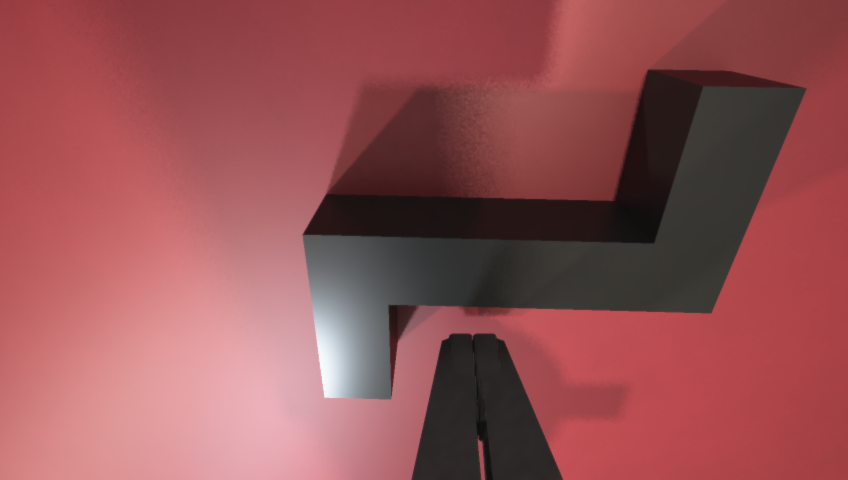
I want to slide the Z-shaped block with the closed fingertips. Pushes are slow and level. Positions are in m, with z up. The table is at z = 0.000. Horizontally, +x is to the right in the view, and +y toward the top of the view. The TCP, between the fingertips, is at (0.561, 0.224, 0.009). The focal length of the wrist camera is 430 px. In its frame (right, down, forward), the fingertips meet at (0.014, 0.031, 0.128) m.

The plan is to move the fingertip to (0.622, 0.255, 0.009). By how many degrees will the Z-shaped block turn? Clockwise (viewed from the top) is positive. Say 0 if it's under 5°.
-9
